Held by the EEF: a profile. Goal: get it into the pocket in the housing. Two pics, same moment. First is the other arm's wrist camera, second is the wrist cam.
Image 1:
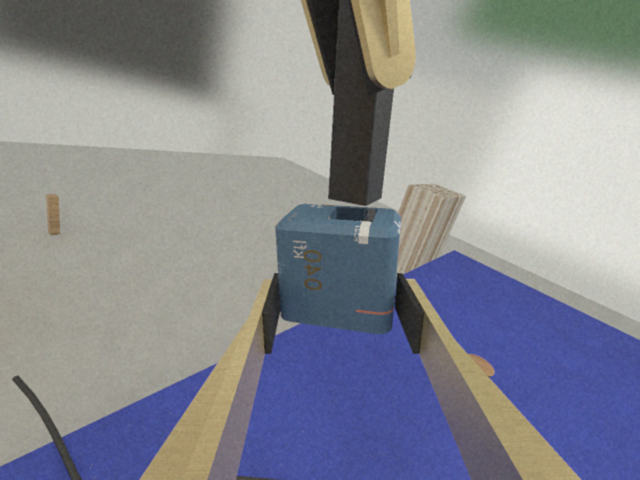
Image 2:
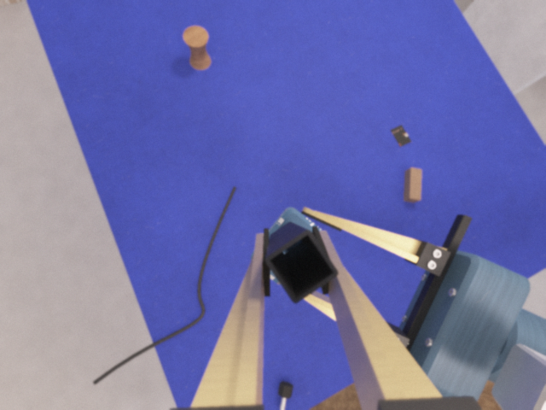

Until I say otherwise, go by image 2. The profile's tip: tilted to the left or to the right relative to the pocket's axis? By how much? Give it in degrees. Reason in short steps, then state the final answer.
Tip at [287, 238]
50 mm back along its center line: [292, 249]
If it were straight, that would be at [289, 255]
The difference has a component of 3.2 px to the right
At about 2.46 px/mm, that's 3.2 / 2.46 = 1.3 mm
Its tail end leans asin(1.3 / 50) = 1° that way, so its tip points to the left
Answer: left, 1 deg
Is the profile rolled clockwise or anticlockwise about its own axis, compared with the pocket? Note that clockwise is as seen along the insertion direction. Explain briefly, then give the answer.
Across its tip, its midline runs from [276, 246] to [297, 231]
Matched to the pocket, that would run from [279, 248] to [295, 228]
So it's rolled about 17° clockwise
Answer: clockwise
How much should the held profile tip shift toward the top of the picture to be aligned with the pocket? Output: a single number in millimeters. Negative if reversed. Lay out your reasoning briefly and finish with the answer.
Tip at [287, 238], pocket at [289, 240]
Gap along the axis ≈ 5.2 mm
Pushed straight in, it lands at [287, 237]
Its miss has a component of 2.6 px toward the top of the picture
Scale that way ≈ 1.67 px/mm
Offset = 2.6 / 1.67 = 1.6 mm
Answer: -1.6
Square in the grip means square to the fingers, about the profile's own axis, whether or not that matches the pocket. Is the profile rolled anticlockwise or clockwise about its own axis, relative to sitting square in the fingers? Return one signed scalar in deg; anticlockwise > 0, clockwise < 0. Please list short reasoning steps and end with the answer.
Across its tip, its midline runs from [276, 246] to [297, 231]
Square in the fingers, that would run from [274, 239] to [300, 238]
So it's rolled about 32° anticlockwise
Answer: 32
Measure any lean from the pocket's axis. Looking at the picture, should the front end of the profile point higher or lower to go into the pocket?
higher
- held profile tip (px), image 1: [355, 198]
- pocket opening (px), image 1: [353, 213]
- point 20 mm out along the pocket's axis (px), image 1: [355, 157]
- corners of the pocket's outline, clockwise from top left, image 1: [336, 207], [377, 209], [373, 222], [327, 218]
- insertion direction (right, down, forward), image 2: [0.03, -0.02, 1.00]
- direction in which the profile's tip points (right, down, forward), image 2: [0.00, 0.03, 1.00]
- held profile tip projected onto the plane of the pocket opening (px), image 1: [354, 212]
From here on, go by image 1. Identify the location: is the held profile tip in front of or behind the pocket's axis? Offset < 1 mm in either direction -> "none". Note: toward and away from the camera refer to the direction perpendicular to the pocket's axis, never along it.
behind
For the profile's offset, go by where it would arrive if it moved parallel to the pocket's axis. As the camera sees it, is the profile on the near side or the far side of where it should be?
the far side
